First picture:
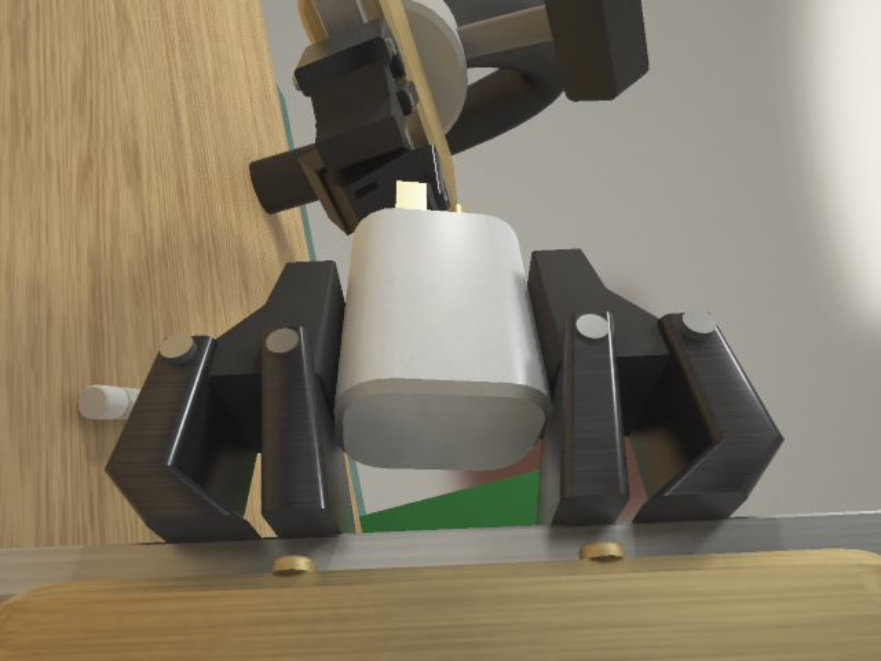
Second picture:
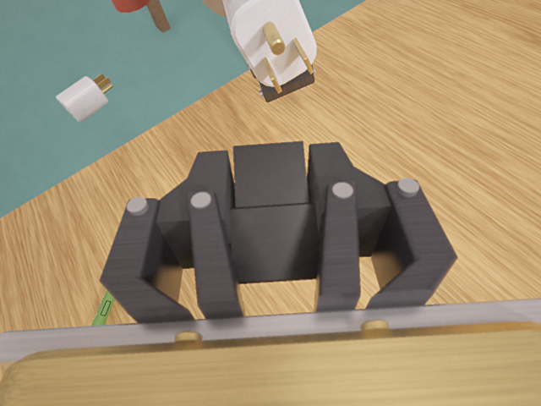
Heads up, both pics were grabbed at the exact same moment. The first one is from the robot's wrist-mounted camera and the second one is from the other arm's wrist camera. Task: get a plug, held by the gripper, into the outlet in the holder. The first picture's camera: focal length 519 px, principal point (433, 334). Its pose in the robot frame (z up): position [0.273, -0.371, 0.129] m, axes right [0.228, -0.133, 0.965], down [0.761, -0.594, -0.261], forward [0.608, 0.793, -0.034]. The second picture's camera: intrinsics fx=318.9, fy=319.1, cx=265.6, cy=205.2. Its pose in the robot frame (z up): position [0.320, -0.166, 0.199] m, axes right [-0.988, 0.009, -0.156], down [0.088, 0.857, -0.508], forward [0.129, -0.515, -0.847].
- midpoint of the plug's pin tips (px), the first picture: (431, 210)
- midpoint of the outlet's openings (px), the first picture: (390, 200)
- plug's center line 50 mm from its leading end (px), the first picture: (439, 393)
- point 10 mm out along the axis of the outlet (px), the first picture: (405, 210)
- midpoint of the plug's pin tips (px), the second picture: (286, 63)
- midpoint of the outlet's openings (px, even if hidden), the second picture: (268, 156)
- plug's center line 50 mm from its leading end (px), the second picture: (261, 11)
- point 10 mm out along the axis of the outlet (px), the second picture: (266, 125)
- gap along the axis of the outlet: 31.7 mm
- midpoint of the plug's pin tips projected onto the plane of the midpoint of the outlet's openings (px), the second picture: (293, 155)
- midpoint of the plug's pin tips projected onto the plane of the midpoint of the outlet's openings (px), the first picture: (376, 177)

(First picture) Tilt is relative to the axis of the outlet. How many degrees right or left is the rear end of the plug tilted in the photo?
25° left.

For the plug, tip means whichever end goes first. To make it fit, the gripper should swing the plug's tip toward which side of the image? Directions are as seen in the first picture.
Left

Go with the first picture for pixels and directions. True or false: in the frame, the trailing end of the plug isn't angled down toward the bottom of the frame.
False

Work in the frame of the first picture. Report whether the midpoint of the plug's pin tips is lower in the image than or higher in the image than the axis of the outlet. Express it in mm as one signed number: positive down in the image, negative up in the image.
-6.9

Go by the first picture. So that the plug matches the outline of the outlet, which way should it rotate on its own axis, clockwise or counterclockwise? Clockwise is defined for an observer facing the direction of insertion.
counterclockwise

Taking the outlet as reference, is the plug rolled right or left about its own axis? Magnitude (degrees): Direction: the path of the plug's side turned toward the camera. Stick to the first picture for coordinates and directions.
right, 23°

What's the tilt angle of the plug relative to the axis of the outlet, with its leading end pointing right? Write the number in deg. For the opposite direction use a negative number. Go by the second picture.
+9
